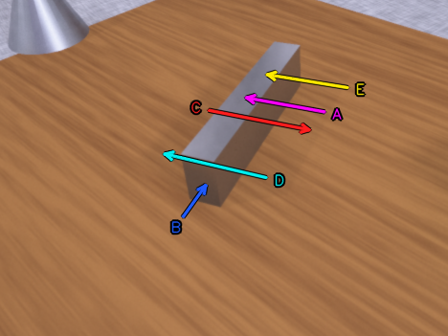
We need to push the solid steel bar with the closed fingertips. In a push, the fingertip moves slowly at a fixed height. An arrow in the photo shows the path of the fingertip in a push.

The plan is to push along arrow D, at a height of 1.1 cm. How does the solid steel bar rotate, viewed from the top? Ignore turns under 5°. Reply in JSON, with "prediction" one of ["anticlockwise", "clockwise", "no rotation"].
{"prediction": "clockwise"}
